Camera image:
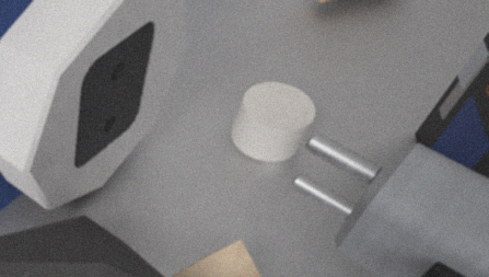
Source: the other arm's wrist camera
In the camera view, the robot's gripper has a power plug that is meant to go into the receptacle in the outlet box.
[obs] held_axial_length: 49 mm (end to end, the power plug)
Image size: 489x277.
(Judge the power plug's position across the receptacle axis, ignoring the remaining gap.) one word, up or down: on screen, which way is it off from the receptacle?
up
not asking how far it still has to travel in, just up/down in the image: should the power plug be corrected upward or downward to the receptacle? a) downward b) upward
a
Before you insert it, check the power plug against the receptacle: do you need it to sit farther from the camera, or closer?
Farther
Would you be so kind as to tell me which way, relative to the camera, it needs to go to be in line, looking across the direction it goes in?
Away from the camera
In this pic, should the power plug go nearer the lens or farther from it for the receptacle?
Farther
